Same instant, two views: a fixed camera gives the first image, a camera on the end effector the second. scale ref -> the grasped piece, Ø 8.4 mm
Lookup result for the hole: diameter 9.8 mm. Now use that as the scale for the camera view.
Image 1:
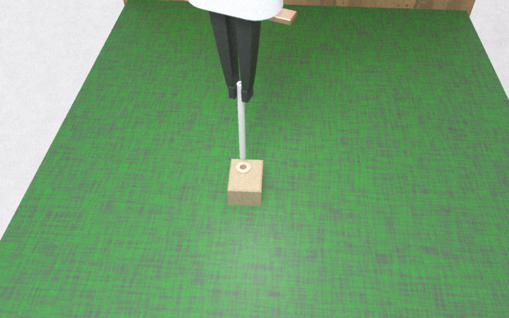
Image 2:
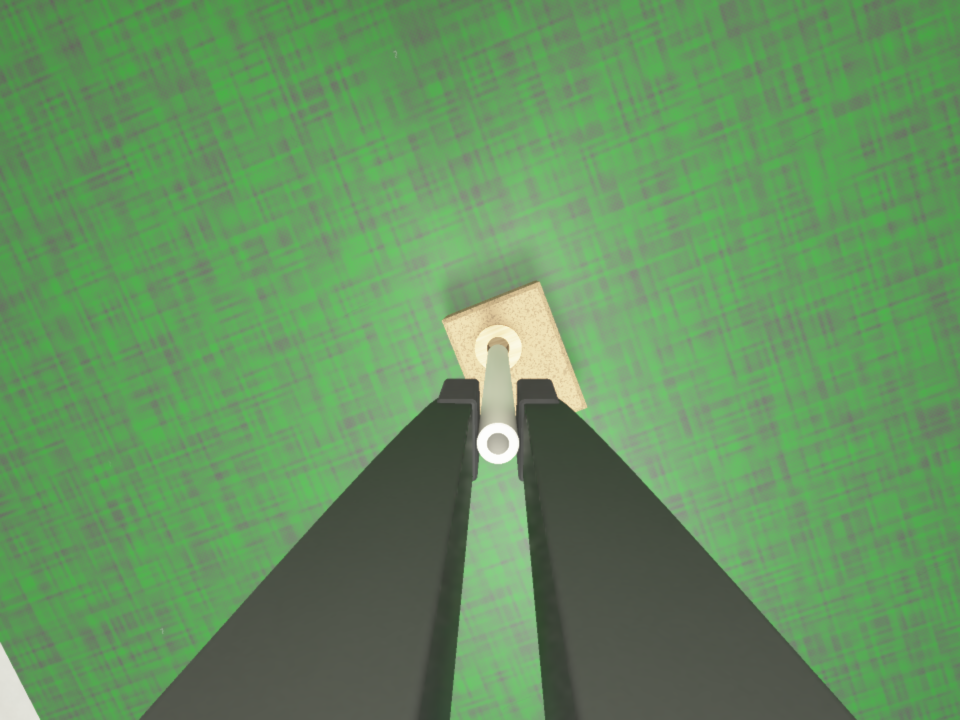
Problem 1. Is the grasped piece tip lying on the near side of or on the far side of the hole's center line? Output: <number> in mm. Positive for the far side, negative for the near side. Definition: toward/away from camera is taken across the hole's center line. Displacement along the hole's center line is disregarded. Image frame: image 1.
0
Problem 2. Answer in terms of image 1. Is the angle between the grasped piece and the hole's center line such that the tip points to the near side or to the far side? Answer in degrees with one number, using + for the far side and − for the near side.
0
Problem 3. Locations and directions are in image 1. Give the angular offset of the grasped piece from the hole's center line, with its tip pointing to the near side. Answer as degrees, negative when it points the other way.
0
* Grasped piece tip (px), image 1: [242, 156]
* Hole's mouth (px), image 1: [243, 167]
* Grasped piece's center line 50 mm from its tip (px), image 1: [241, 129]
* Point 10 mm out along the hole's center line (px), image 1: [243, 162]
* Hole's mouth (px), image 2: [498, 348]
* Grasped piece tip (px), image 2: [497, 354]
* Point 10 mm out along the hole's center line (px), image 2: [498, 351]
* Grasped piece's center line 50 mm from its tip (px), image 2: [497, 377]
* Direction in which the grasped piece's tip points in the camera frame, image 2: [0.03, -0.15, 0.99]
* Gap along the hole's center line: 20 mm
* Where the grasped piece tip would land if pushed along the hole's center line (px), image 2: [497, 348]
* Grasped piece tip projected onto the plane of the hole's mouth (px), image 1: [243, 167]
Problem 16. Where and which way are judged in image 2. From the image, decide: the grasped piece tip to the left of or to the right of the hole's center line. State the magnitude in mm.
0 mm
